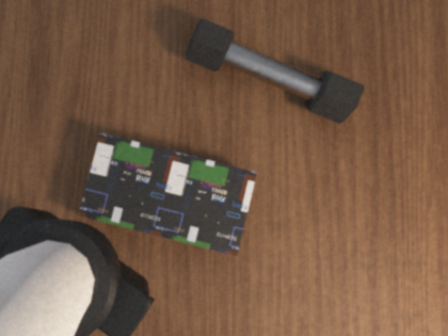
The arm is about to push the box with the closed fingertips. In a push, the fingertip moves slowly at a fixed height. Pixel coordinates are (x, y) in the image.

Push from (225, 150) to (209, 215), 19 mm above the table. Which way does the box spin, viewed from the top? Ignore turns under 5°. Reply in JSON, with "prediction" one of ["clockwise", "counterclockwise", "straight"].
{"prediction": "clockwise"}

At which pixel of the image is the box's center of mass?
(166, 195)

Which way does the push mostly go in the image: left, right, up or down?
down
